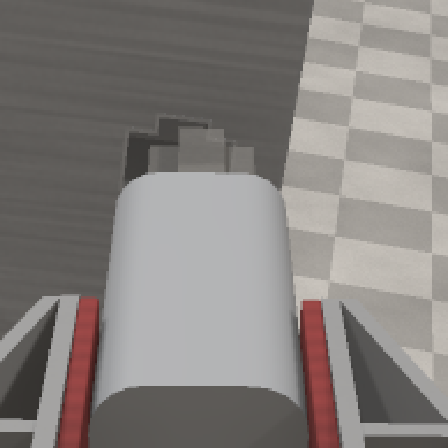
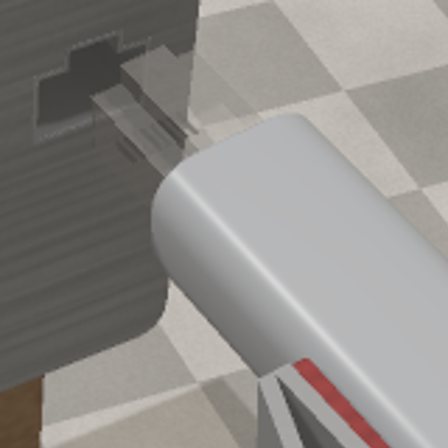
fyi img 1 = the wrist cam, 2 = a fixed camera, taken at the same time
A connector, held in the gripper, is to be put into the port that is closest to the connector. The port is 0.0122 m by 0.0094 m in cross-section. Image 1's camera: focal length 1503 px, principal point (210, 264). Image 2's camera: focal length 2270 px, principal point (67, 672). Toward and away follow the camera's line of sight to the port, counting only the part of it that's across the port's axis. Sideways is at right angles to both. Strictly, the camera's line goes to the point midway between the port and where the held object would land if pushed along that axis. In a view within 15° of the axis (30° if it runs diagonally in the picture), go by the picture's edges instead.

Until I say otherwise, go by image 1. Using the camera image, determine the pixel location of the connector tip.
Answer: (201, 171)
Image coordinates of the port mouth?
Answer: (177, 165)
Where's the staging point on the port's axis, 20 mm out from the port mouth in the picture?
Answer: (174, 244)
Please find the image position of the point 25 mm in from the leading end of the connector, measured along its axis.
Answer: (200, 277)
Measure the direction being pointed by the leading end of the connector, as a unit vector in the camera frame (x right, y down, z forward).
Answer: [0.00, -0.47, 0.88]
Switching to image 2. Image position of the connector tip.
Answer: (142, 98)
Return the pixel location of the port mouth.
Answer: (90, 92)
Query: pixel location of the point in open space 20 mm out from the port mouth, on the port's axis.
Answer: (203, 213)
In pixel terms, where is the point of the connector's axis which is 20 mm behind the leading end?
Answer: (259, 222)
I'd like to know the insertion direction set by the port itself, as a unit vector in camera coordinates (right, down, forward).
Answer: [-0.52, -0.69, 0.50]
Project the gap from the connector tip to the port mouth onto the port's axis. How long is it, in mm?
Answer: 5 mm
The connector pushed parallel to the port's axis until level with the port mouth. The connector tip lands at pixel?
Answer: (114, 67)
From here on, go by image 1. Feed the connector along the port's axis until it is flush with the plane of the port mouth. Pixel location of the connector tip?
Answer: (201, 153)
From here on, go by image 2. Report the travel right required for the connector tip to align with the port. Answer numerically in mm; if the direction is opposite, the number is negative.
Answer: -3
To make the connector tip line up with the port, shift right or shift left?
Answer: left
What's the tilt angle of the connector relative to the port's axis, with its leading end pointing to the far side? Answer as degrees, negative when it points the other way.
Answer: 0
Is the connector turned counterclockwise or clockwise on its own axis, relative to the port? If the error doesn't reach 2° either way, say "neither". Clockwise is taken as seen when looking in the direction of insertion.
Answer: counterclockwise
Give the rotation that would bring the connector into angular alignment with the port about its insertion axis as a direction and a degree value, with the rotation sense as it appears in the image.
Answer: clockwise 7 deg
